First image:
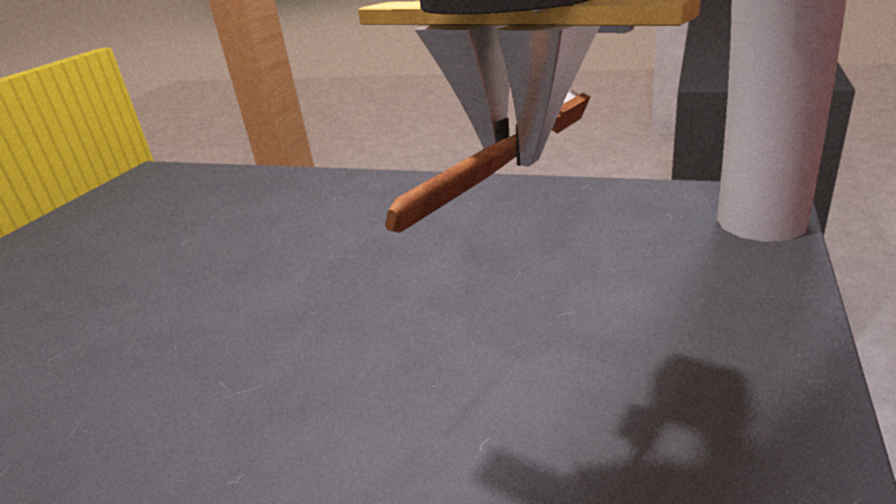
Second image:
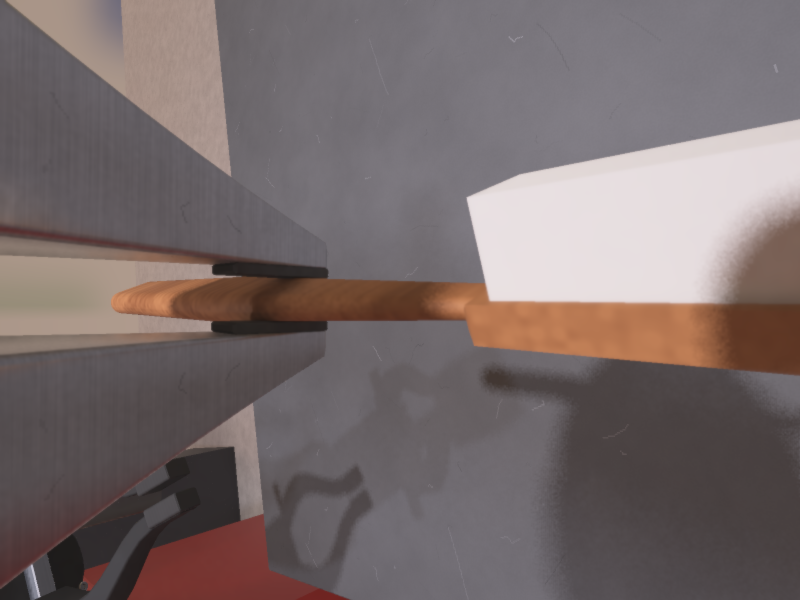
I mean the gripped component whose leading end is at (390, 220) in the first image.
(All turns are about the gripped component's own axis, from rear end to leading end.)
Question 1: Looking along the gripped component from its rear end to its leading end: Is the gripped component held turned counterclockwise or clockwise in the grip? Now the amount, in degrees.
23.0° counterclockwise
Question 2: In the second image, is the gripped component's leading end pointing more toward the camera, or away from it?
away
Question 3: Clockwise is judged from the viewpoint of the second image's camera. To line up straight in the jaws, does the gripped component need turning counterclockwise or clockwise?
clockwise
